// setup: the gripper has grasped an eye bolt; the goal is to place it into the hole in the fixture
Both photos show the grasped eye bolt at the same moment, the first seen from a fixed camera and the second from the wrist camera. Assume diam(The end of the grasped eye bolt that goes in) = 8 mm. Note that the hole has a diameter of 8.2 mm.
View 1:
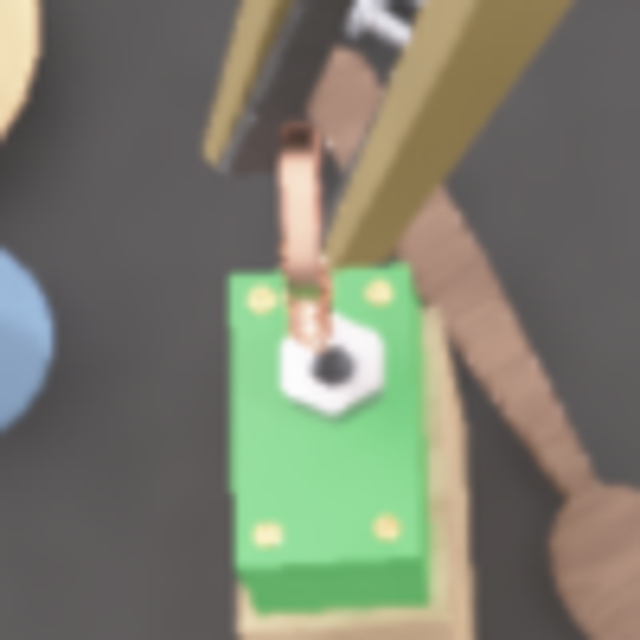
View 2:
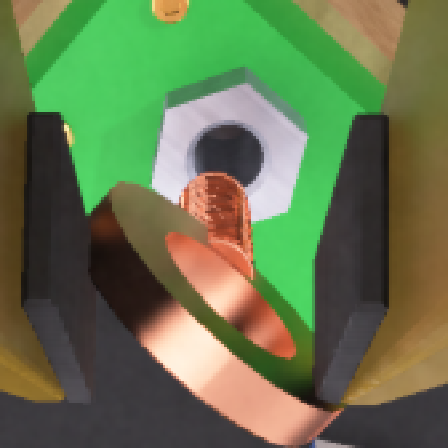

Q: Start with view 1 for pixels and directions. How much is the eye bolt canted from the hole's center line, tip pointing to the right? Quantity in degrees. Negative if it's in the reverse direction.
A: -7
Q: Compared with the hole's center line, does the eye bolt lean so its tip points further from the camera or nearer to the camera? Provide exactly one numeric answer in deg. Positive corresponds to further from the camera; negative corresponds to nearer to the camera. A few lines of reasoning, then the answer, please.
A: If it were straight, the eye bolt would be seen about 30° from end-on
It's seen about 36° from end-on
Its rear end leans 36 - 30 = 6° further from the camera, so its tip points nearer to the camera
Final answer: -6
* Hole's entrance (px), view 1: [332, 363]
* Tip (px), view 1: [312, 333]
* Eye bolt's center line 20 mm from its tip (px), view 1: [306, 262]
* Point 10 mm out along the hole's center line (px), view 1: [324, 335]
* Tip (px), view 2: [213, 206]
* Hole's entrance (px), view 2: [228, 161]
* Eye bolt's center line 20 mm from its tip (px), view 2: [213, 265]
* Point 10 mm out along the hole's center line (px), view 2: [231, 198]
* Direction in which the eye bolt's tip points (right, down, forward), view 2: [0.03, -0.47, 0.88]
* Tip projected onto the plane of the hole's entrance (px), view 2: [211, 171]
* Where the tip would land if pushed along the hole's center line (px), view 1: [319, 360]
